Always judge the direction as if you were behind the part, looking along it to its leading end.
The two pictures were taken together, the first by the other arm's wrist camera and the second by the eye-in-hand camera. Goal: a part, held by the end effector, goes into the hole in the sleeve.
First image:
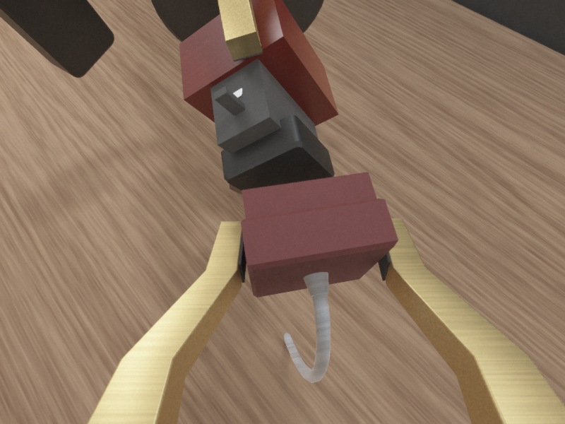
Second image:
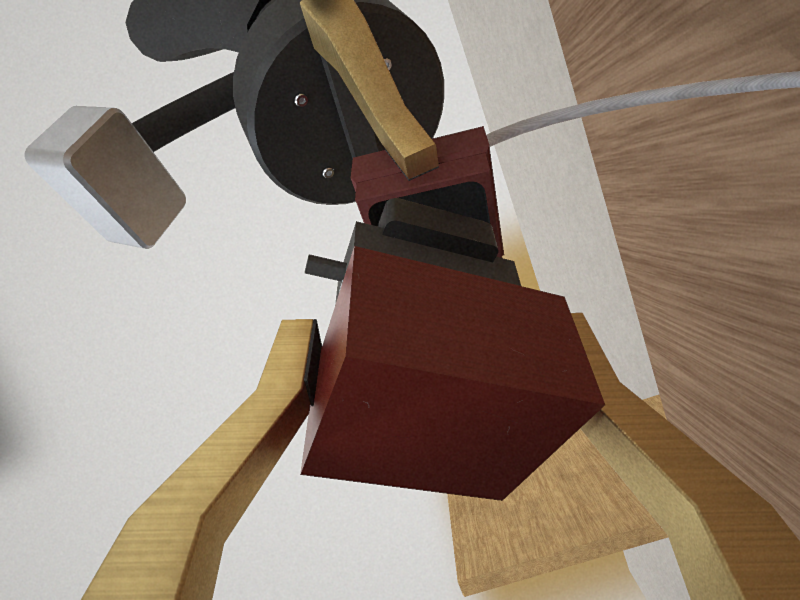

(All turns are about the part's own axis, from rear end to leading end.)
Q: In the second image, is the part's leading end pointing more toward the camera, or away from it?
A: away

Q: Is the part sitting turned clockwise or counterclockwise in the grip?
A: clockwise
